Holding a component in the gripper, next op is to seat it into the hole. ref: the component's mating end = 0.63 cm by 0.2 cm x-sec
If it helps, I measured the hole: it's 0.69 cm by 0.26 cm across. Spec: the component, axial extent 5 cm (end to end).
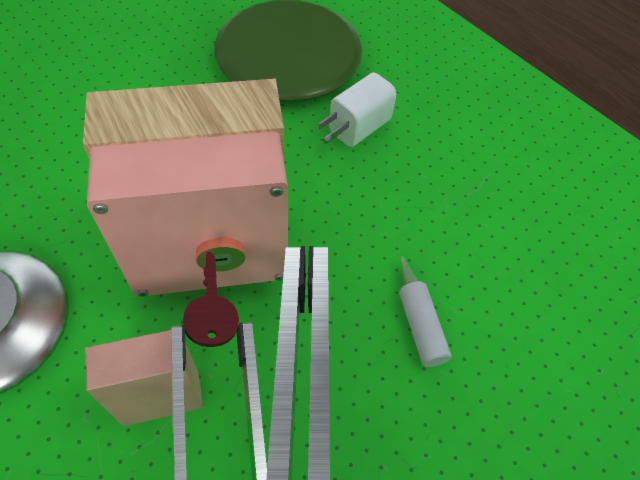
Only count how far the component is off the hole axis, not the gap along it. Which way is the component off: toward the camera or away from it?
Toward the camera, 26.9 mm.
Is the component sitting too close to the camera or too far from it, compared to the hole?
Too close
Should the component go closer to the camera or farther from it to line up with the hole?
Farther
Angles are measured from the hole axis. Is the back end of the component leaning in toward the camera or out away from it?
toward
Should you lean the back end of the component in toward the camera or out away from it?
away
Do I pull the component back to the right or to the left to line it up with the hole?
right
